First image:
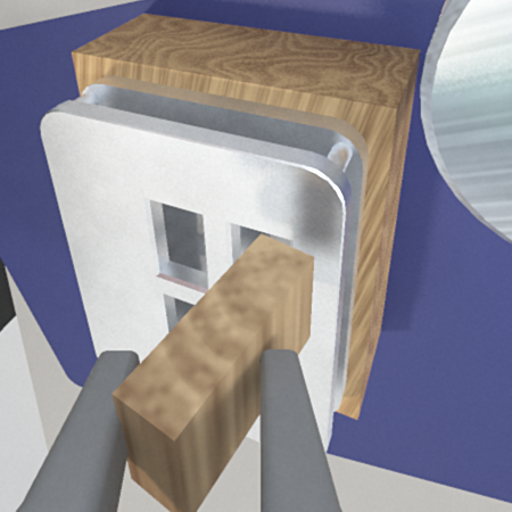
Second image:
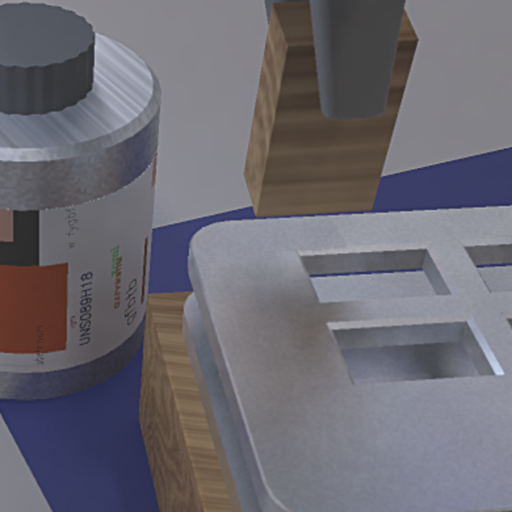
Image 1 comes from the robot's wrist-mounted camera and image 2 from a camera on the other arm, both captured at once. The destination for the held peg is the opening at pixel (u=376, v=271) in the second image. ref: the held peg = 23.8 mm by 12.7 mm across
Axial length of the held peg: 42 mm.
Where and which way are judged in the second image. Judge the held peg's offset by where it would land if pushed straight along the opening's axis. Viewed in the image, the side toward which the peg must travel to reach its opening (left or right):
Right

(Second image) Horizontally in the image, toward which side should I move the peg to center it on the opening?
The right.

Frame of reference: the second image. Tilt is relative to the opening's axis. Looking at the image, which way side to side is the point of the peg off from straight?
Left

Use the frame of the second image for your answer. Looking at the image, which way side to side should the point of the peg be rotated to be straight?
Right

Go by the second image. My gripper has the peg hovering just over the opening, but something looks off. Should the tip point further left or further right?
Further right.

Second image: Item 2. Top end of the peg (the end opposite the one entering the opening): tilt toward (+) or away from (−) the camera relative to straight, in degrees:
9°

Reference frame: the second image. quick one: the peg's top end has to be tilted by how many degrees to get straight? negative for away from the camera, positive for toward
-9°

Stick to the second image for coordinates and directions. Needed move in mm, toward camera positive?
6 mm

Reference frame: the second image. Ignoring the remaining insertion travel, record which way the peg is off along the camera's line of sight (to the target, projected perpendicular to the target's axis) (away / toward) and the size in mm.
Away, 6 mm

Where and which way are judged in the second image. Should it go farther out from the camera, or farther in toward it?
Farther in toward the camera, 6 mm.
